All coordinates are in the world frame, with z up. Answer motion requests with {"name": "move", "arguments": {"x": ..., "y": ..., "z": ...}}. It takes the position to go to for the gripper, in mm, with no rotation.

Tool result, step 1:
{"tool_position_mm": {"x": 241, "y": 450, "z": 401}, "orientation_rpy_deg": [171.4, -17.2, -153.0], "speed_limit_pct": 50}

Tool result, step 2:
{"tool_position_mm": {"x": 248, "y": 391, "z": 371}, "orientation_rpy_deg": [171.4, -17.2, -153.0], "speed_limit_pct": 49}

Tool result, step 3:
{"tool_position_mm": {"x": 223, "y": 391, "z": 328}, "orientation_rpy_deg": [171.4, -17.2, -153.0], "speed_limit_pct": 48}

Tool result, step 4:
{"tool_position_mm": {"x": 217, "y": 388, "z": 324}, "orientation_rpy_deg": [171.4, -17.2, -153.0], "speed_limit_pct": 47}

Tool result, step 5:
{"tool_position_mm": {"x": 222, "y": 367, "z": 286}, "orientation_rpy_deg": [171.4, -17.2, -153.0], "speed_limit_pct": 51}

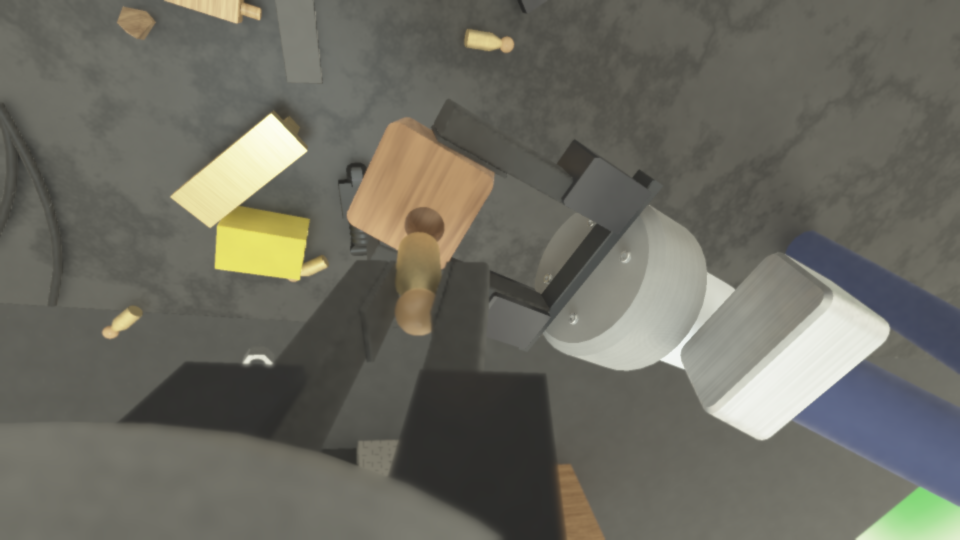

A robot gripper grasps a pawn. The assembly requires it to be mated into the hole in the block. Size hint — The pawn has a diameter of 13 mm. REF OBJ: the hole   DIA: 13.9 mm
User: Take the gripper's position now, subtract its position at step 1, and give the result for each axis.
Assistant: {"x": -19, "y": -83, "z": -115}
